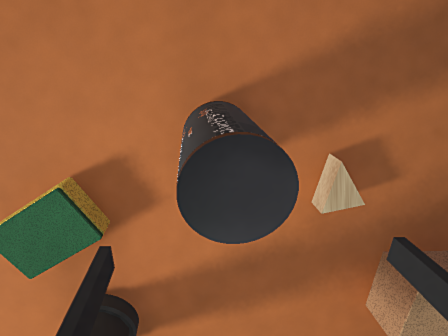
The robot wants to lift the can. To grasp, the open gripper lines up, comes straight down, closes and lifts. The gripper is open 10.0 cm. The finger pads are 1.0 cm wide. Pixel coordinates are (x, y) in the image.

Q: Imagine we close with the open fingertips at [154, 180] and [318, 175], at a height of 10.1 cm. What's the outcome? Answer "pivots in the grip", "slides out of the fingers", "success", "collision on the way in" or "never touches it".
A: success
